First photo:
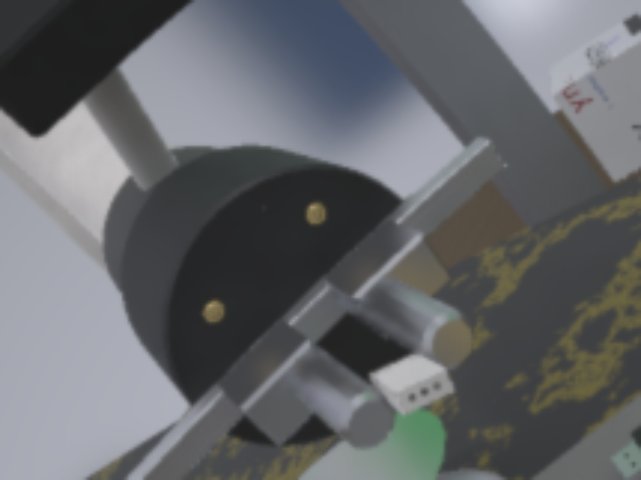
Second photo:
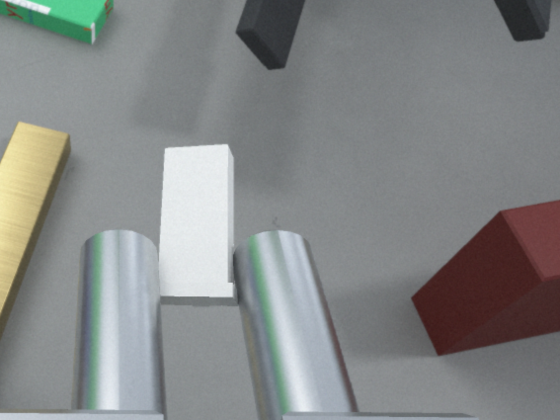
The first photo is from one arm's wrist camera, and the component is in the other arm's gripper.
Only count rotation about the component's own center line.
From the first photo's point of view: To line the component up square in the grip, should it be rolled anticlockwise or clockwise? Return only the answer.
anticlockwise

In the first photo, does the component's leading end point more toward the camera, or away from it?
toward

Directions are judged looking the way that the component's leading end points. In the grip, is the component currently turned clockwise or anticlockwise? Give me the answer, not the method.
anticlockwise
